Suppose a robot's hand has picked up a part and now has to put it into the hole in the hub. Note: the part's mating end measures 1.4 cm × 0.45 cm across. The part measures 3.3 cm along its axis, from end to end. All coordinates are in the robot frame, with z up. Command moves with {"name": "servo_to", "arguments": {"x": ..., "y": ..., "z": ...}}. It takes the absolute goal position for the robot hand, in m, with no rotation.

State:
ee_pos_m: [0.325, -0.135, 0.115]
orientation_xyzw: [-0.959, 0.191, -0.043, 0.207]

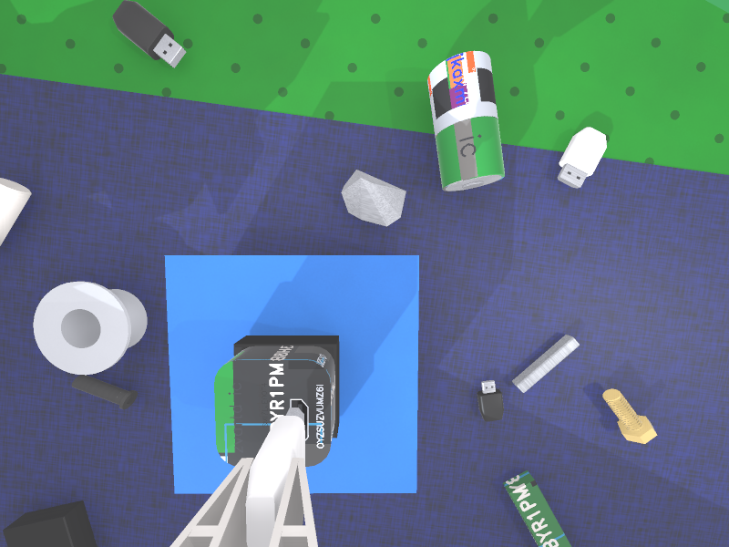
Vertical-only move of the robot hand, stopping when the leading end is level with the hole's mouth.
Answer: {"name": "servo_to", "arguments": {"x": 0.325, "y": -0.135, "z": 0.111}}
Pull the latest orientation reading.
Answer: [-0.959, 0.191, -0.043, 0.207]
